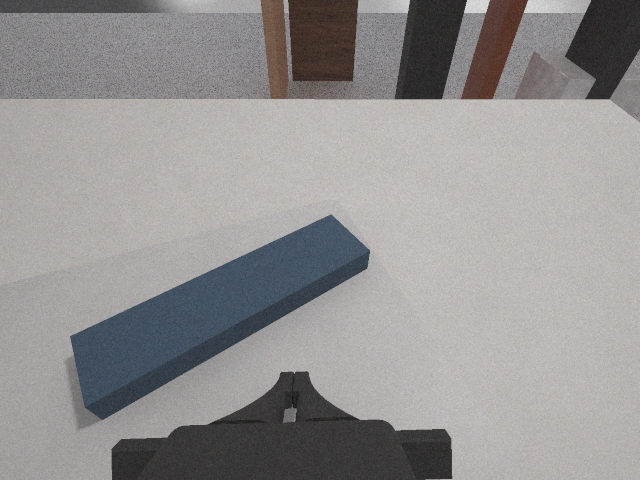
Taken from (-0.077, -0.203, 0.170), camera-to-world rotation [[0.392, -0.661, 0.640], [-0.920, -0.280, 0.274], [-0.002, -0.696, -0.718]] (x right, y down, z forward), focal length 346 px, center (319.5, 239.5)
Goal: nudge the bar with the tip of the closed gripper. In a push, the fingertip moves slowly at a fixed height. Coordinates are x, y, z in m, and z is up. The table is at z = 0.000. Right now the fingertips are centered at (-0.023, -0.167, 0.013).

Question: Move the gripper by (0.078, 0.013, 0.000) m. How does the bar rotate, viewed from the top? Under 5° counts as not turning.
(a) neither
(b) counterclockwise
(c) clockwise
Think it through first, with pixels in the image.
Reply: The push goes from (294, 379) to (330, 254).
In the image, it goes mostly up.
The center of mass is at (238, 297). Projected to the push's height, it's at (236, 293).
The push's line passes right of the center of mass.
Pushing up, right of the center of mass, turns it counterclockwise.
Answer: b
